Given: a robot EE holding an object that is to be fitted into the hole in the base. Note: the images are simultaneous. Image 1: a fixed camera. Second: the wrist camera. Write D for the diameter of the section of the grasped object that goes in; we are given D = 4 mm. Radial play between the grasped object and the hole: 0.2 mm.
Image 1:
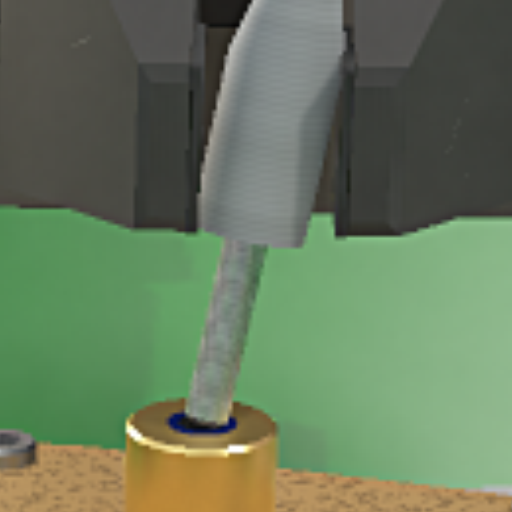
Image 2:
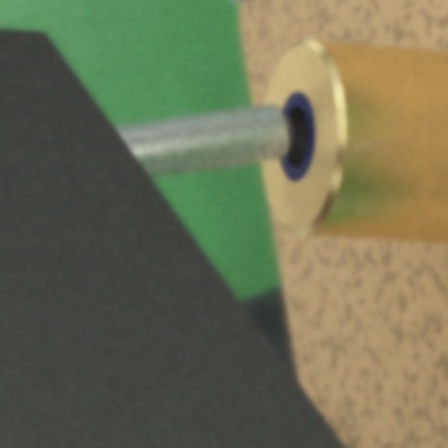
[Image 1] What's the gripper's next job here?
Swing the object's back end 10° to the left and 7° nearer to the camera, pivoting on its tip. Move the object 1 mm further from the camera. Then push it straight in.

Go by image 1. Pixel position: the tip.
[205, 421]

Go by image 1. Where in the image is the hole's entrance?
[201, 423]

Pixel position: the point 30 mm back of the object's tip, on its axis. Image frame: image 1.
[276, 102]

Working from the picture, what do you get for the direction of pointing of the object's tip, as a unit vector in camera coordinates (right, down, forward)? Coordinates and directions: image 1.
[-0.17, 0.94, 0.29]

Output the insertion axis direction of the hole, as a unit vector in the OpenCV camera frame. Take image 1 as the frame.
[0.02, 0.92, 0.38]

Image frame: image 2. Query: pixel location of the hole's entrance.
[296, 136]

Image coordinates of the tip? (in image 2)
[285, 129]

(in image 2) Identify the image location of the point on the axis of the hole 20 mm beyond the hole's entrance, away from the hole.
[16, 117]

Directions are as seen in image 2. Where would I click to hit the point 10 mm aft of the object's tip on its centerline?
[148, 149]

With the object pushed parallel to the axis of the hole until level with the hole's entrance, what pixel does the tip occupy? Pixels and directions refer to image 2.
[291, 130]

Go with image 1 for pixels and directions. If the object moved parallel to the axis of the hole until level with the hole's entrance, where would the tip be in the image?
[205, 426]

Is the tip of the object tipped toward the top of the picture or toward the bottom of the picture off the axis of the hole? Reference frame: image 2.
up

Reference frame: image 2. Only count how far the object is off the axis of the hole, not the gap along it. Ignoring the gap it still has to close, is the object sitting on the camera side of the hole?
No

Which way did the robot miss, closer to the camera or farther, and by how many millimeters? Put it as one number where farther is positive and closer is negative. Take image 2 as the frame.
+1 mm
